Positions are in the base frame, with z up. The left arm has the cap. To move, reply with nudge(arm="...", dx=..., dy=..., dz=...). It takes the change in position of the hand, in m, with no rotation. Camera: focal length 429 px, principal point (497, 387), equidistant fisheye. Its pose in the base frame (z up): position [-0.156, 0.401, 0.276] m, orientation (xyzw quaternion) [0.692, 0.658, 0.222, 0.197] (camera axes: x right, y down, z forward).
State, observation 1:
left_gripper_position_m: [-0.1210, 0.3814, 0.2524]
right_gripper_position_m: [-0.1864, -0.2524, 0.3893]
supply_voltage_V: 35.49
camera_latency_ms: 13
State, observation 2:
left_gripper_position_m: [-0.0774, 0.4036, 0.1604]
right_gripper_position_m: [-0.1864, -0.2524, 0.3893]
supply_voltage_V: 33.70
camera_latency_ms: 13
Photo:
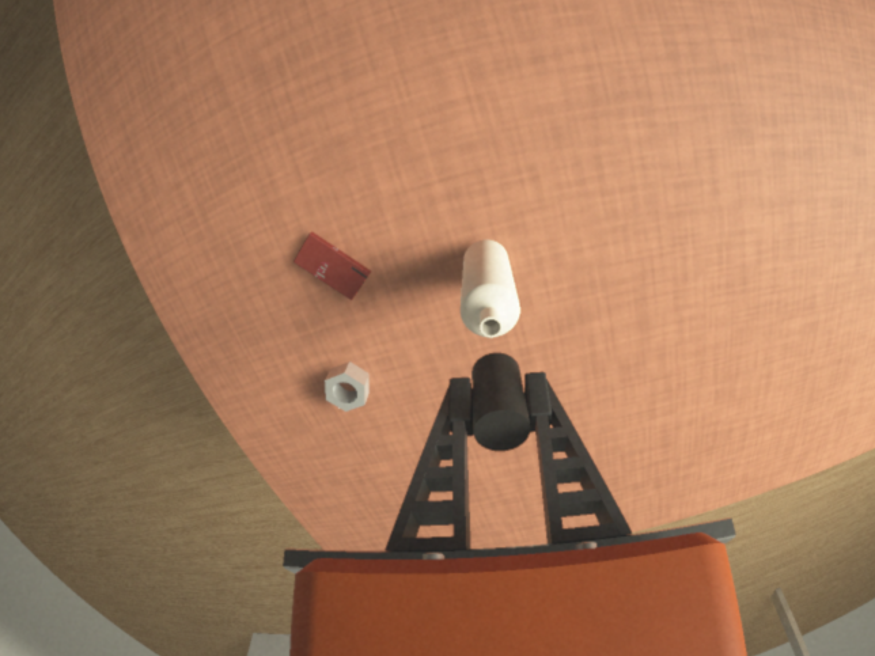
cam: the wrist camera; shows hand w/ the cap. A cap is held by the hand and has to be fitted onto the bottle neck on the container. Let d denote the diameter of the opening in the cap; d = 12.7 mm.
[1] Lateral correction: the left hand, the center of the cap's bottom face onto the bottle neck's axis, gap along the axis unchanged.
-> nudge(arm="left", dx=0.0085, dy=-0.0001, dz=0.0000)
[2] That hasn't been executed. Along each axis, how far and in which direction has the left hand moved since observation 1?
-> [0.0436, 0.0222, -0.0920]
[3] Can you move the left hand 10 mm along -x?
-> nudge(arm="left", dx=-0.0100, dy=0.0000, dz=0.0000)
